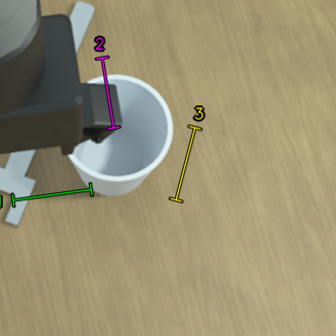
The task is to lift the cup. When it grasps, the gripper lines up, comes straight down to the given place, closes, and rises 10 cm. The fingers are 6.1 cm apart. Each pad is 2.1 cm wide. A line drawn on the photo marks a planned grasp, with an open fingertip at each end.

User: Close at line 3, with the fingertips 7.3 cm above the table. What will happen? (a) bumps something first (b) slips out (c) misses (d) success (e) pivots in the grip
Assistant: c
